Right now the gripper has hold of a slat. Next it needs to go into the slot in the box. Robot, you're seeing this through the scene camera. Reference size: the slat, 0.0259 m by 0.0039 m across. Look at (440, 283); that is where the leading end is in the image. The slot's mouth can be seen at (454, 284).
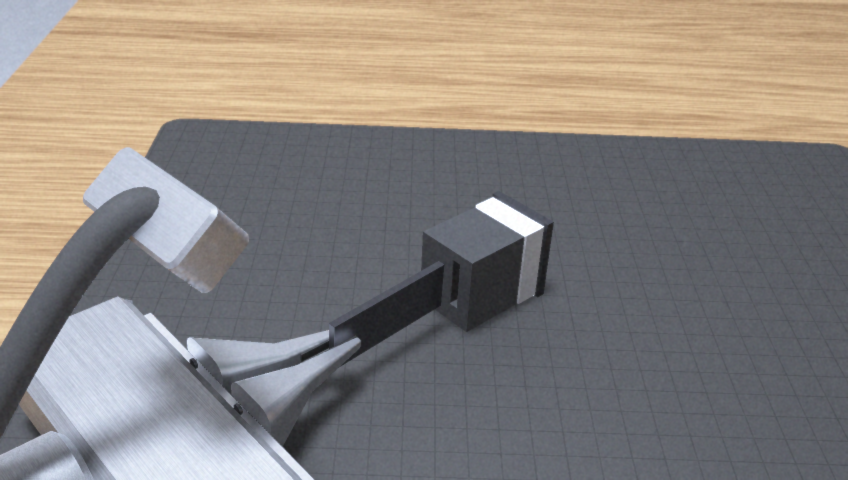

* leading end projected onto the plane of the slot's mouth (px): (450, 278)
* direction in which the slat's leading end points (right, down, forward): [0.70, -0.38, 0.60]
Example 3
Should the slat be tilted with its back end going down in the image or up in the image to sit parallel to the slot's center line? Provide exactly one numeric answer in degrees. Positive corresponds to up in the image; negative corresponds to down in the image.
2.6
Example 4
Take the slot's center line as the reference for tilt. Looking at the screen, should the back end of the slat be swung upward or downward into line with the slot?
upward
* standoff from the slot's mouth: 0.7 cm
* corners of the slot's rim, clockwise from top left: (453, 260), (459, 264), (456, 307), (450, 303)
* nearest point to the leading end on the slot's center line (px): (444, 289)
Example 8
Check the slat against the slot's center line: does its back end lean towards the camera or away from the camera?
towards
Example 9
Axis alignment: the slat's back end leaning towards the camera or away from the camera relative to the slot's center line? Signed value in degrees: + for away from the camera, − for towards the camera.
-2.0
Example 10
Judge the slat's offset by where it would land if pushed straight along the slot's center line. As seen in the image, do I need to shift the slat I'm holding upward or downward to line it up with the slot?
downward
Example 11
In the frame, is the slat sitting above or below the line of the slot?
Above
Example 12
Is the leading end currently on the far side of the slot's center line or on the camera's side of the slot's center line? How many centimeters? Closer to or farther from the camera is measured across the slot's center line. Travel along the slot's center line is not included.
far side, 0.1 cm
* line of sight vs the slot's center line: 54.7°
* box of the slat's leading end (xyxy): [435, 260, 444, 305]
